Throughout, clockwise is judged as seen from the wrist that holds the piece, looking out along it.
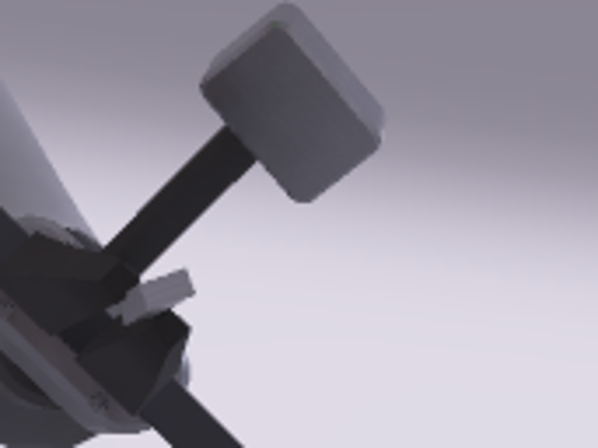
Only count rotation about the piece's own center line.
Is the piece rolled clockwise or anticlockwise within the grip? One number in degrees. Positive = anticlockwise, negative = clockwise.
25
